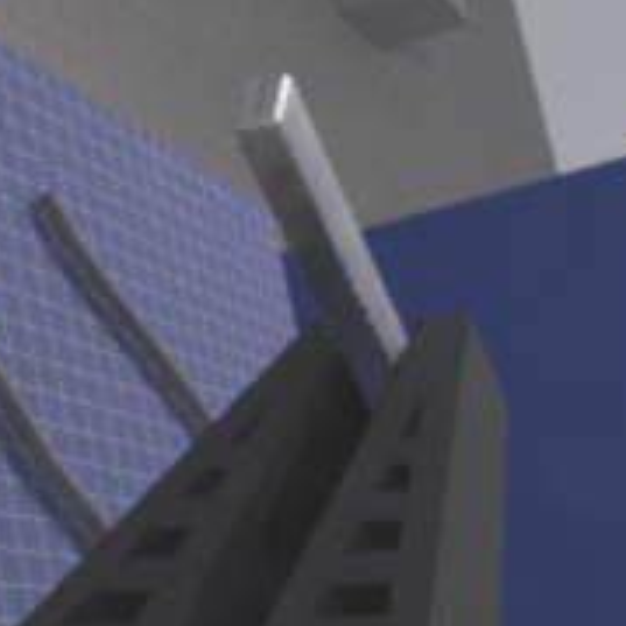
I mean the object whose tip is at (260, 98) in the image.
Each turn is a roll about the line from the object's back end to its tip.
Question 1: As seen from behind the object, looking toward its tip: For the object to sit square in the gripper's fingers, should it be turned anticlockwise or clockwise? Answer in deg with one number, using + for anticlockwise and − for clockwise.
14.0

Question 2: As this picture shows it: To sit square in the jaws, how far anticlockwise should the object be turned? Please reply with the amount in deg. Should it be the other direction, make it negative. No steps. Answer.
-14.0

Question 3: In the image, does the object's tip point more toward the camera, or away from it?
Toward

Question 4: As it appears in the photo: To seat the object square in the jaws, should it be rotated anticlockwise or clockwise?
Clockwise
